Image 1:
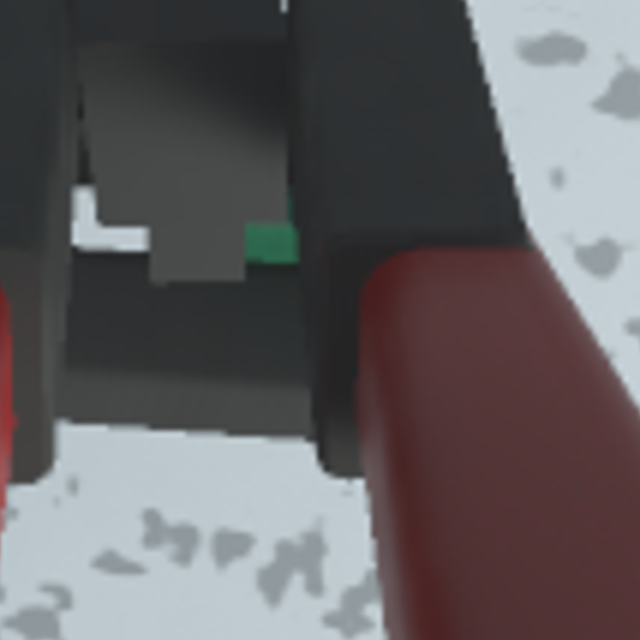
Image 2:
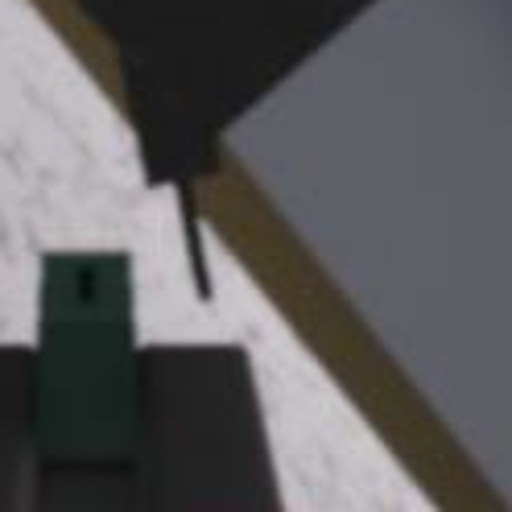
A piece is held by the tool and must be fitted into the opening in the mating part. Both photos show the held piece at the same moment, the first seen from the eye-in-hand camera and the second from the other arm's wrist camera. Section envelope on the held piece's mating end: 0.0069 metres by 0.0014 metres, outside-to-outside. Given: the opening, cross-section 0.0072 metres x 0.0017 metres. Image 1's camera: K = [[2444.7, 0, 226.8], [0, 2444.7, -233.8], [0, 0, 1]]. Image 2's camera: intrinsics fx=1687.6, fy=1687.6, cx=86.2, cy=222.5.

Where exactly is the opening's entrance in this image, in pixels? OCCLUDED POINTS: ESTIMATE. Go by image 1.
[314, 175]

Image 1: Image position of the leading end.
[198, 273]

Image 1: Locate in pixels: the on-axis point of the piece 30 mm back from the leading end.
[183, 48]

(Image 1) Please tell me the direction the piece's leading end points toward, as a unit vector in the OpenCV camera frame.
[0.02, 0.64, 0.77]

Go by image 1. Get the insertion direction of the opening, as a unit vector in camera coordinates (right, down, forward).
[-0.01, 0.47, 0.88]

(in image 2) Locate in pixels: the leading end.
[201, 281]

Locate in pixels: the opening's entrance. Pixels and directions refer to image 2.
[86, 284]

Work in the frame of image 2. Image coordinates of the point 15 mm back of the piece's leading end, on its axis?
[169, 119]

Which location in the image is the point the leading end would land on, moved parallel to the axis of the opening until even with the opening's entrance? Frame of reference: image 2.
[199, 331]

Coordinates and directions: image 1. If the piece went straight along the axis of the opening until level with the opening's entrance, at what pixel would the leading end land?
[198, 291]

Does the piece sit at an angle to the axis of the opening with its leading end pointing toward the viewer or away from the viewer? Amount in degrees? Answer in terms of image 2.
away, 3°

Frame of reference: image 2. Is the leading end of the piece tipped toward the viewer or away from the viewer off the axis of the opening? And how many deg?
away, 3°

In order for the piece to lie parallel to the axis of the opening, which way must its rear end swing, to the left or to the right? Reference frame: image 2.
right

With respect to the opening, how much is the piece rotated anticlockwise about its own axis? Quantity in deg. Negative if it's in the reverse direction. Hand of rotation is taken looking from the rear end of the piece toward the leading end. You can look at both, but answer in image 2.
4

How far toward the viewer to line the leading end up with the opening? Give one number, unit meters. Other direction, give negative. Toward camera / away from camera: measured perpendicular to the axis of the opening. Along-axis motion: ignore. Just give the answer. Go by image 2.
-0.008

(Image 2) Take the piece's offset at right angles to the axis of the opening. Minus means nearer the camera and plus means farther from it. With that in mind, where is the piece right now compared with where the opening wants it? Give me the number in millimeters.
-8 mm

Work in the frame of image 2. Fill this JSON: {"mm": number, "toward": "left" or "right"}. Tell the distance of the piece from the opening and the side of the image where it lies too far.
{"mm": 10, "toward": "right"}

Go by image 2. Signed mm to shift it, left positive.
10 mm

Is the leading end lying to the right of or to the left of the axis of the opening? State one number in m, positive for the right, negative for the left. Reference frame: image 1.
-0.008

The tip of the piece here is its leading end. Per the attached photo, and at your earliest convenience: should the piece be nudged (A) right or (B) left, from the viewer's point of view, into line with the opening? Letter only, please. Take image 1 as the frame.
A

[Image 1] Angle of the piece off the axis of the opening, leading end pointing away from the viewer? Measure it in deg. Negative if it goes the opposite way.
-11

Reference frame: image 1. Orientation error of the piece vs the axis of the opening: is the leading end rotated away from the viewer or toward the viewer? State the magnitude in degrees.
toward, 11°

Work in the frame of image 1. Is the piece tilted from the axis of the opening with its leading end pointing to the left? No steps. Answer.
no

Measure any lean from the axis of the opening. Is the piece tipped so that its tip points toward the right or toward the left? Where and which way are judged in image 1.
Its tip points toward the right.
